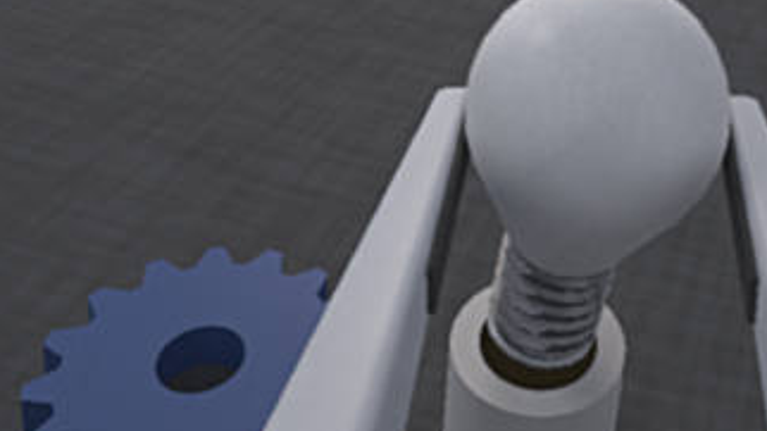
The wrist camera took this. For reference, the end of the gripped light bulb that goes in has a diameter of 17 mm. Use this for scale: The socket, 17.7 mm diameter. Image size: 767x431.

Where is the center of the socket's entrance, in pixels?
[538, 341]

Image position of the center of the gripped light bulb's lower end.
[540, 325]

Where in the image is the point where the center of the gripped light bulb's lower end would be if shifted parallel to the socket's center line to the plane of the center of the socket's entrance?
[539, 331]

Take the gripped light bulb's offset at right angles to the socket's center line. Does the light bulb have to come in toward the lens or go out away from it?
in

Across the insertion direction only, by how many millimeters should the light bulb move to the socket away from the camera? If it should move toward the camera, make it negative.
-2 mm

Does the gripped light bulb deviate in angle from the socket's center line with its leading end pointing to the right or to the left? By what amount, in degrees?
7 degrees left

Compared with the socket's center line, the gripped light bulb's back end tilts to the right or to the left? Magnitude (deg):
7 degrees right

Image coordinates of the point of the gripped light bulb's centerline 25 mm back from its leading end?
[576, 186]

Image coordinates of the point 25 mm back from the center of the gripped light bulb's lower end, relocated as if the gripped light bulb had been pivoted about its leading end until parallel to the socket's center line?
[555, 184]
